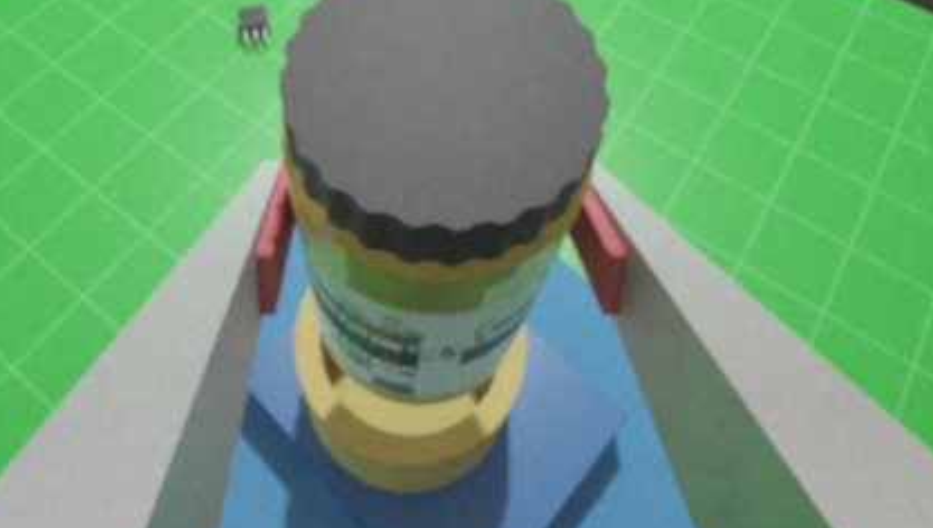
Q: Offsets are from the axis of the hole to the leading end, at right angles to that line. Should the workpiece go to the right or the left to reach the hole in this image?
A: The left
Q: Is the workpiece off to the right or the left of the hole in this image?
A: The right
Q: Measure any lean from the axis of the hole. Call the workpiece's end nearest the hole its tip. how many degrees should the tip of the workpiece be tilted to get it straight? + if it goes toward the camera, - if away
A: +2.3°
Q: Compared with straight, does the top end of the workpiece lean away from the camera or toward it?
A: toward
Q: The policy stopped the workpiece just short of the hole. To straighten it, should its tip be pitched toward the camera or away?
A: Its tip should be pitched toward the camera.
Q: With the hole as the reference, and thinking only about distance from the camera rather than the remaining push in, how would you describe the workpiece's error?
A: Closer to the camera than the target
